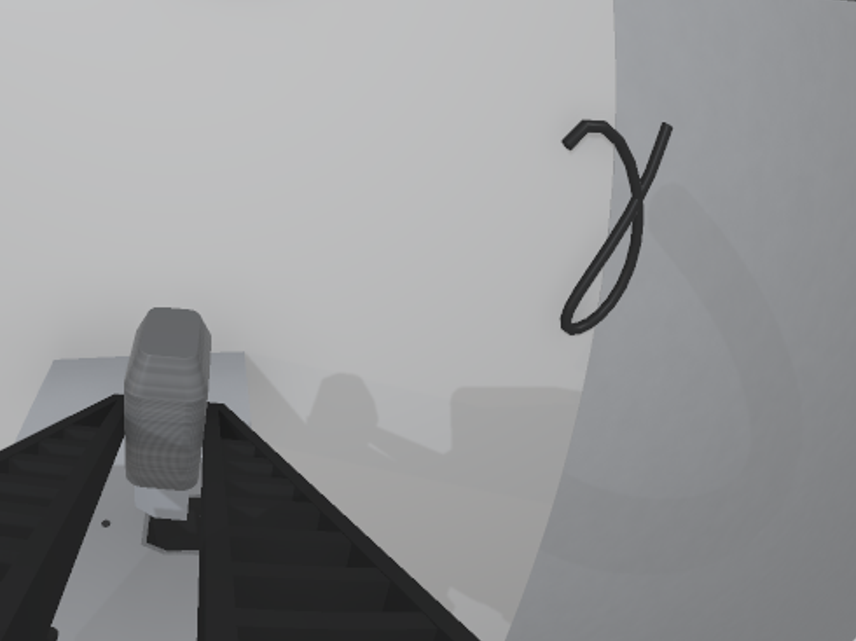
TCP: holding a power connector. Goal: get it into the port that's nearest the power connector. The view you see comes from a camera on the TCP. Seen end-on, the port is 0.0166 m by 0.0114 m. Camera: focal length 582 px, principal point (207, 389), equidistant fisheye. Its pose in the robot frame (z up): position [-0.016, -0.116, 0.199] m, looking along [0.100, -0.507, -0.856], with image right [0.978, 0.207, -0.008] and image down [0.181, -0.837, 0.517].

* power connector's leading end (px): (163, 489)
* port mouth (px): (174, 523)
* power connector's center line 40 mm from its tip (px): (171, 338)
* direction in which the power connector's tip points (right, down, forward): [-0.08, 0.76, 0.64]
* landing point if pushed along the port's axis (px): (166, 511)
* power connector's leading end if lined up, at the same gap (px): (171, 501)

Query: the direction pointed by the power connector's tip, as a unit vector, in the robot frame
[0.12, -0.98, -0.16]

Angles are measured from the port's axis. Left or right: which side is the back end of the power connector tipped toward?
Right

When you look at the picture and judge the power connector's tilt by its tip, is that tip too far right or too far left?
The tip is too far left.

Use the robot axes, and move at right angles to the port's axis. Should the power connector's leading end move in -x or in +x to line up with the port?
+x

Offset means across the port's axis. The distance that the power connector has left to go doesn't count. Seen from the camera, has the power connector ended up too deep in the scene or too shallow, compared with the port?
Too deep

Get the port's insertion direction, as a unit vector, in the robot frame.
[0.25, -0.97, 0.00]

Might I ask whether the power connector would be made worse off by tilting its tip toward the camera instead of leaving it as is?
No

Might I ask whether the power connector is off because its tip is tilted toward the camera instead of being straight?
No
